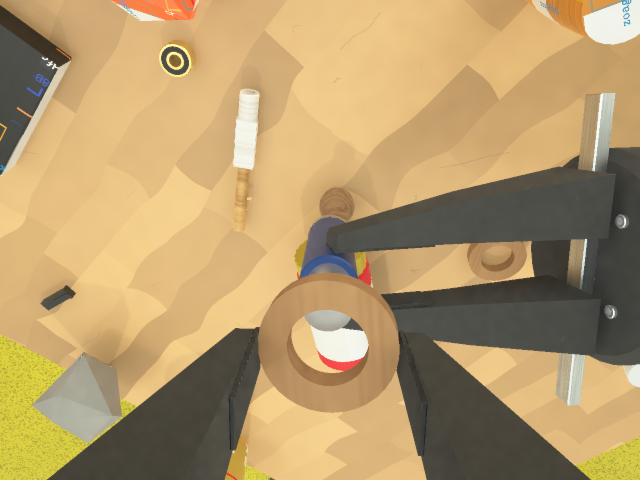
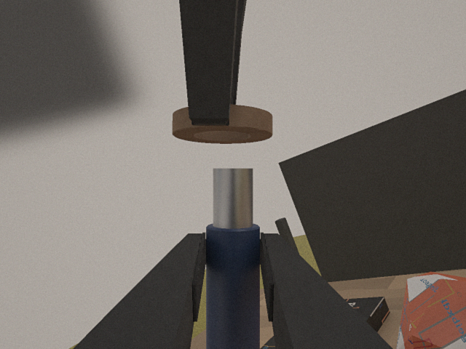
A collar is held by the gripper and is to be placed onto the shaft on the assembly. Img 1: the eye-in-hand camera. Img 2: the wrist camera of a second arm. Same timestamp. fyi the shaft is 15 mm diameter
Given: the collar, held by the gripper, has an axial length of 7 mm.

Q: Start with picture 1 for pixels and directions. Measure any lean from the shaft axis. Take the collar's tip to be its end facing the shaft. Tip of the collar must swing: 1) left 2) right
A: 1
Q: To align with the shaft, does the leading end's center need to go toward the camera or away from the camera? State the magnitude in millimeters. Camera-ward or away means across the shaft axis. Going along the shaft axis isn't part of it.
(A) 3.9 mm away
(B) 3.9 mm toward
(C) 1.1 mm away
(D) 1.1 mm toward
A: B
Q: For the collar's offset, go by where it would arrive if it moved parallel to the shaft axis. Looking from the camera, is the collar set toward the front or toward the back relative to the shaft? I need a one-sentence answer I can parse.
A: It is set toward the back.
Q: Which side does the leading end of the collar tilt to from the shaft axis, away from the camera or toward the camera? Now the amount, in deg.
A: away, 0.3°
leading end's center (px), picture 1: x=330, y=337
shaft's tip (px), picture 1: x=327, y=307
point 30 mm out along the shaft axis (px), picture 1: x=326, y=353
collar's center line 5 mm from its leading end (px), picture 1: x=328, y=344
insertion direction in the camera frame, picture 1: [0.03, -0.23, 0.97]
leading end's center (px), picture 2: x=222, y=136
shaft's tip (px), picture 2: x=233, y=168
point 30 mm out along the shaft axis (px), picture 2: x=233, y=87
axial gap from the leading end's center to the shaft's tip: 11.9 mm
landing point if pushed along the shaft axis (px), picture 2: x=222, y=168
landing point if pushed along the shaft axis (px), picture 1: x=330, y=320
